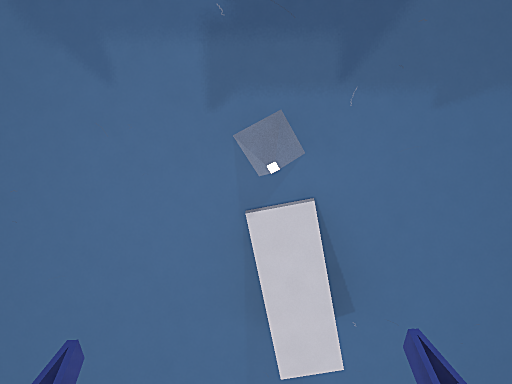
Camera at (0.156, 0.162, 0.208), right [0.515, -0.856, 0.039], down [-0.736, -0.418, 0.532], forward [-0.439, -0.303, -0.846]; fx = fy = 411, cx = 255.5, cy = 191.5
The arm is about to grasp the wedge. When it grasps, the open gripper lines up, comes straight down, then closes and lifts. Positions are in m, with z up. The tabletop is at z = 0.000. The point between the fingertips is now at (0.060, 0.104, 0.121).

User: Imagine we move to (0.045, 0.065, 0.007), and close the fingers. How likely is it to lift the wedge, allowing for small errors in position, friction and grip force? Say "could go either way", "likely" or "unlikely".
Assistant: unlikely
